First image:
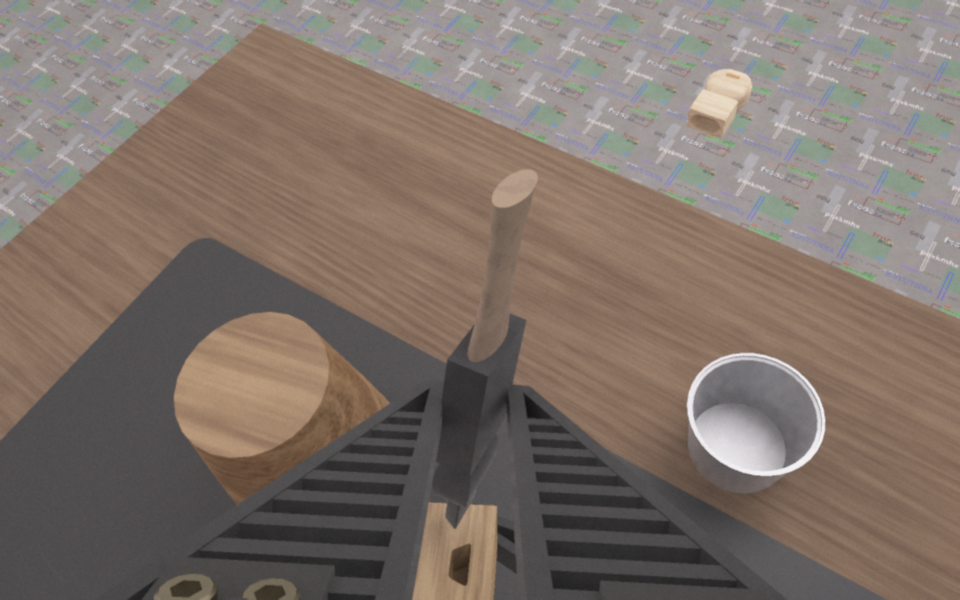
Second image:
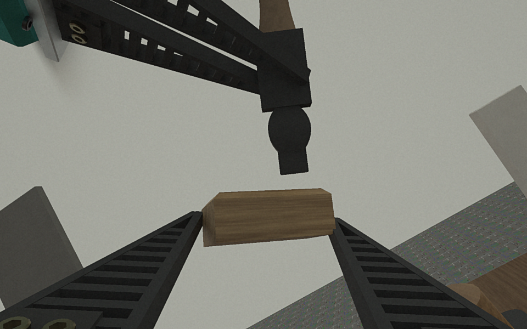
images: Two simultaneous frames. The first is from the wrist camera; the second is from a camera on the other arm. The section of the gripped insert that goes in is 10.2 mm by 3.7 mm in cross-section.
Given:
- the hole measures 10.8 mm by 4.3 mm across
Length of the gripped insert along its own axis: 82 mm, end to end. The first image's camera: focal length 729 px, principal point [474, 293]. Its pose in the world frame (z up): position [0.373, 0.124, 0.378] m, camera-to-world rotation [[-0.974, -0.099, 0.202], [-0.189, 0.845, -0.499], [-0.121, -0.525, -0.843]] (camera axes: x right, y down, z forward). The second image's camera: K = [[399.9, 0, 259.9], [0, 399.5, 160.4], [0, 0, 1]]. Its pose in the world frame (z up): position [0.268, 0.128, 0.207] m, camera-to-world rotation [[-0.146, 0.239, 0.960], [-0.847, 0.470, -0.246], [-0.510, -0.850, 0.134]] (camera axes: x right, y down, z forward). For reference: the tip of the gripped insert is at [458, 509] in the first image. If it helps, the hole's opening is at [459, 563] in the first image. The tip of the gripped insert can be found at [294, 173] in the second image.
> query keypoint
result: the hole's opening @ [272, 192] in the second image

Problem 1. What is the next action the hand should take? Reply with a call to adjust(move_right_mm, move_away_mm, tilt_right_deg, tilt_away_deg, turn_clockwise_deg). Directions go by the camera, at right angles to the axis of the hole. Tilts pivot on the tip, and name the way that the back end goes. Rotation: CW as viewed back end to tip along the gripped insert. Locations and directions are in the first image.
adjust(-0.3, -9.3, -8, 6, -20)
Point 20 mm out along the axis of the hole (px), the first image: [456, 500]
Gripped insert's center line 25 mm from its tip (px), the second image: [286, 105]
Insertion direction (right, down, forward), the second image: [0.09, 0.97, -0.23]
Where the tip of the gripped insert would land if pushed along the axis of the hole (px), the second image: [296, 191]
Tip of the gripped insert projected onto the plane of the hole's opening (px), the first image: [459, 529]
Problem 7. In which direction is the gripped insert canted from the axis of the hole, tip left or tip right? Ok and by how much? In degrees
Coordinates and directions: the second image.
1° right
